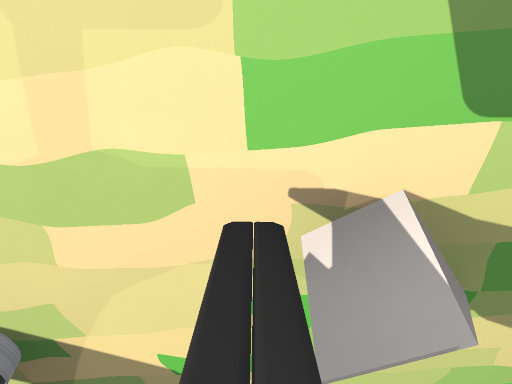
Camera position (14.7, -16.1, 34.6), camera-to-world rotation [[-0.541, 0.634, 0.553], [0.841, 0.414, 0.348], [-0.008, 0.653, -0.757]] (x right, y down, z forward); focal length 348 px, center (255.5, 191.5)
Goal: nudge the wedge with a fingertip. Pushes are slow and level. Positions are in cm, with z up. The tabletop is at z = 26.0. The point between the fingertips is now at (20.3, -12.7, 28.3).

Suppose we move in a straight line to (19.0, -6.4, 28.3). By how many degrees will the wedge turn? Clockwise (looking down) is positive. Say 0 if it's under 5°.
38
